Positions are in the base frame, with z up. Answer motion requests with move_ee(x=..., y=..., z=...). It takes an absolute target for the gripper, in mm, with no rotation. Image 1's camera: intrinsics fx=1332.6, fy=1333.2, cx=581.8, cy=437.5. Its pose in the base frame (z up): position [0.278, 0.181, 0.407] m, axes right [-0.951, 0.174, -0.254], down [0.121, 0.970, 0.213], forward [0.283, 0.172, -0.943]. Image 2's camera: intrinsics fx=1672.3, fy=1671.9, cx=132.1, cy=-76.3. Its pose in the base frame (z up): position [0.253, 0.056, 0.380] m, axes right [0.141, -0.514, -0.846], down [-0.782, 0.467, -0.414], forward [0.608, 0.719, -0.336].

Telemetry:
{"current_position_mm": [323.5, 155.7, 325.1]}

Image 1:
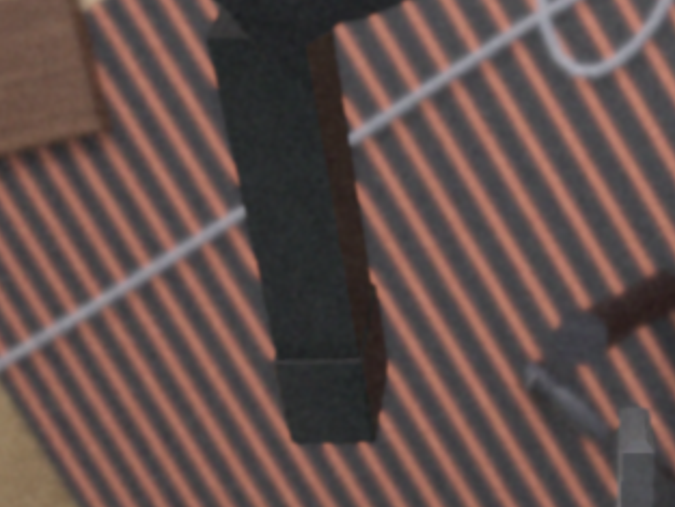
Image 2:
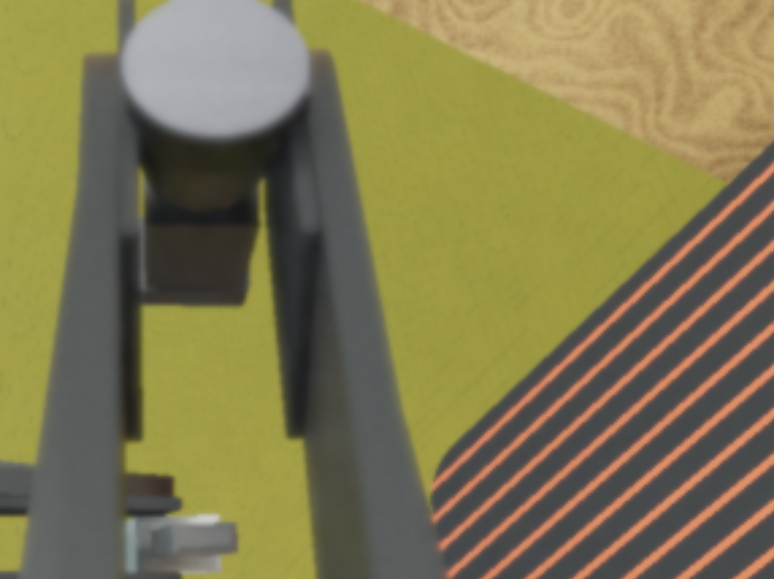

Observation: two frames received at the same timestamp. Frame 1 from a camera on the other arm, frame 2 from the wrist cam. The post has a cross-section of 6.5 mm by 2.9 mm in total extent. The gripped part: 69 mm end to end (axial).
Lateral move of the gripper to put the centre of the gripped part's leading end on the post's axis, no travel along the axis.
move_ee(x=299.2, y=159.4, z=317.1)
